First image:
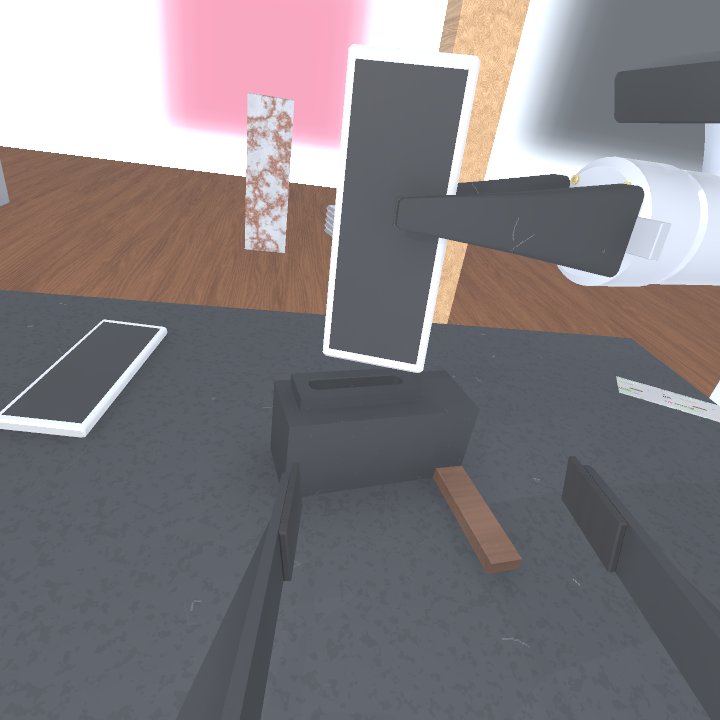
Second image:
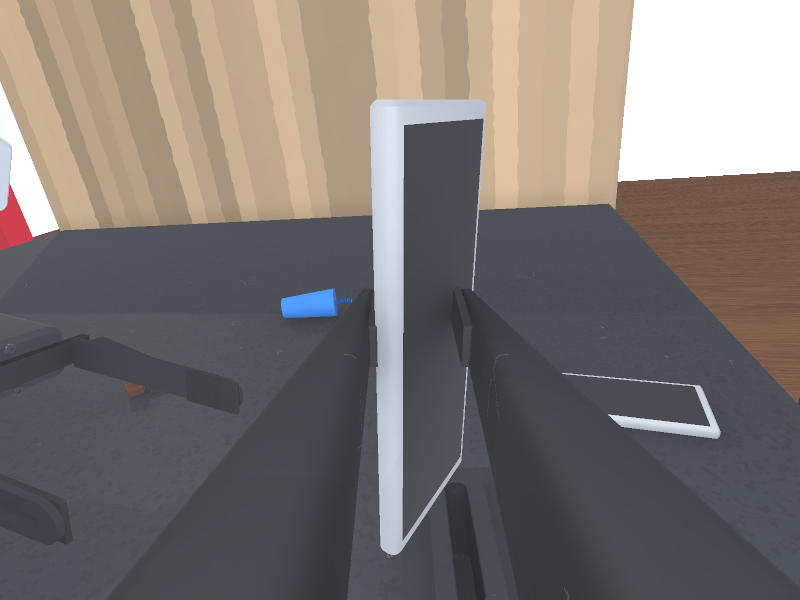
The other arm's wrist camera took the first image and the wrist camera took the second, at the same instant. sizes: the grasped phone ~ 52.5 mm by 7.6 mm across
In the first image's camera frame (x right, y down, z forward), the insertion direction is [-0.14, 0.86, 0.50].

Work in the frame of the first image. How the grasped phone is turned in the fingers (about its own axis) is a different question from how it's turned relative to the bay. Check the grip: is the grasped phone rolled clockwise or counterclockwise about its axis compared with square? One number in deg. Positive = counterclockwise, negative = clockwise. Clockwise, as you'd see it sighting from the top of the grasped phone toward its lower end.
-31
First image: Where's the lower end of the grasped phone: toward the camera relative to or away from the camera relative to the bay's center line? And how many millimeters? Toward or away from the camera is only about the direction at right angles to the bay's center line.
Toward, 11.7 mm
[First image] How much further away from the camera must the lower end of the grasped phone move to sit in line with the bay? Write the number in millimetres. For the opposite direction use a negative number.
11.7
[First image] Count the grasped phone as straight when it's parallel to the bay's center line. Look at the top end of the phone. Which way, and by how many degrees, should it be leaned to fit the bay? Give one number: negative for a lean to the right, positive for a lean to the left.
-2°
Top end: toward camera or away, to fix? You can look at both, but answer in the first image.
toward
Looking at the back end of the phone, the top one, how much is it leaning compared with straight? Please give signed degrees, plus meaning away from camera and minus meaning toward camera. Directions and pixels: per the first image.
+5°
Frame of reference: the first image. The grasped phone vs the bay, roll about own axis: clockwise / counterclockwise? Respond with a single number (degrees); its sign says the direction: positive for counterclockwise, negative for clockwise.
-31
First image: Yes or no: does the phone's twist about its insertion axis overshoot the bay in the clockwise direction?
Yes
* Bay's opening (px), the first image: (357, 381)
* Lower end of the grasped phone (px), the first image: (372, 362)
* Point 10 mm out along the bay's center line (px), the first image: (359, 366)
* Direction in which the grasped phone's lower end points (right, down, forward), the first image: [-0.11, 0.90, 0.42]
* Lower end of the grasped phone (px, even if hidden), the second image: (425, 500)
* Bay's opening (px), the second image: (462, 534)
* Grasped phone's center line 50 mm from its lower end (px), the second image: (428, 387)
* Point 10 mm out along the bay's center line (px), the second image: (461, 516)
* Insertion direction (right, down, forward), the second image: [0.10, 0.91, 0.40]
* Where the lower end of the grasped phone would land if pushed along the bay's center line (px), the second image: (428, 539)
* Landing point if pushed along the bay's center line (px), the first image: (366, 395)
